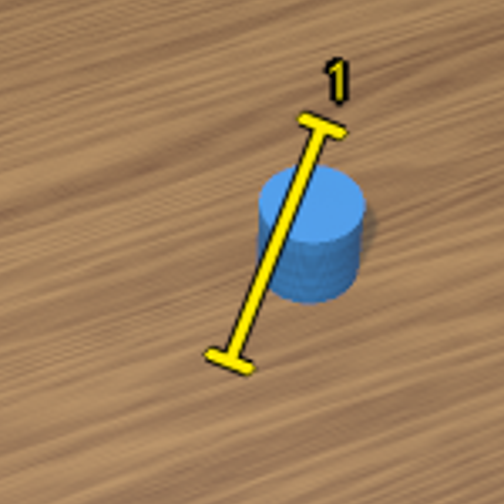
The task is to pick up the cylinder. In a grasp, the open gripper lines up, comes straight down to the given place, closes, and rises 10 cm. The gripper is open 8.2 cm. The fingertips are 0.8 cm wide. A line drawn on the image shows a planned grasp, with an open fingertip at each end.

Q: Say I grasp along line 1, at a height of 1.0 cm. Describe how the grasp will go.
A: It's held firmly, and lifts cleanly.
